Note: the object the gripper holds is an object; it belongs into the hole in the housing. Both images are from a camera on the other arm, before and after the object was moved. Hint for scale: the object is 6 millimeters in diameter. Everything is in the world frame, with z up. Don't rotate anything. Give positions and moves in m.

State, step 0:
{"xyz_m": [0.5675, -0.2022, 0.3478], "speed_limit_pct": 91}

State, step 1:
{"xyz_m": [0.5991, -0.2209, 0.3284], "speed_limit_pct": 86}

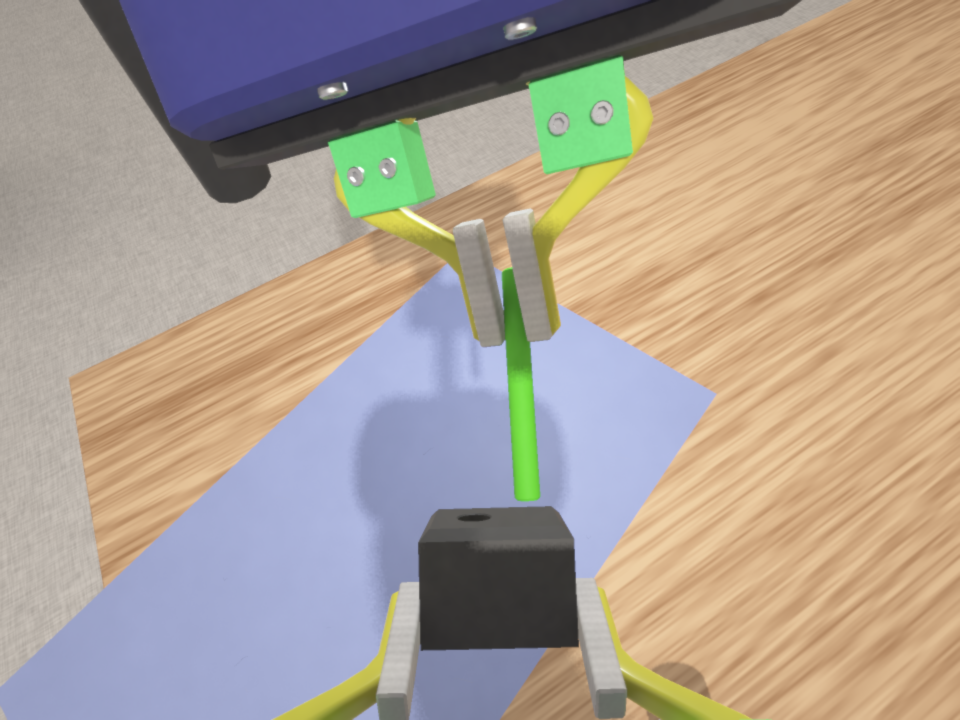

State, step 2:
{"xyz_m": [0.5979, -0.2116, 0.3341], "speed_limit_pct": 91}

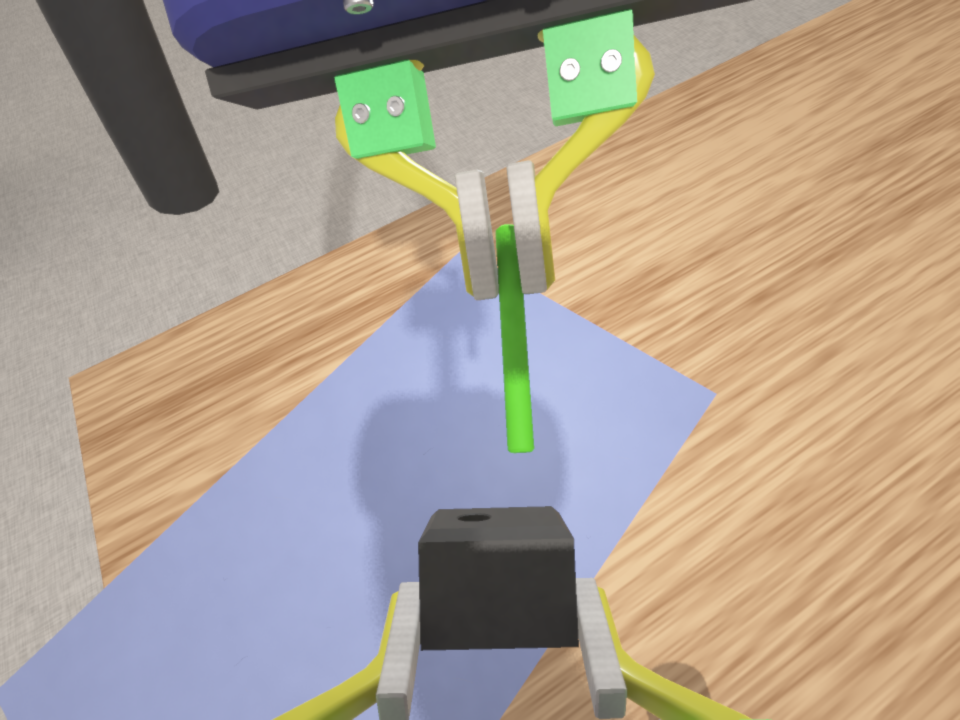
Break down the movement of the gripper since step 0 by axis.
[0.0304, -0.0094, -0.0137]

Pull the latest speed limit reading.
91%

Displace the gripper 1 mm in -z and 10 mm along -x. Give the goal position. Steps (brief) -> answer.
Now at [0.5979, -0.2116, 0.3341]
Move by [-0.0100, 0.0000, -0.0010]
x: 0.5979 - 0.0100 = 0.5879
y: -0.2116 + 0.0000 = -0.2116
z: 0.3341 - 0.0010 = 0.3331
Final answer: [0.5879, -0.2116, 0.3331]
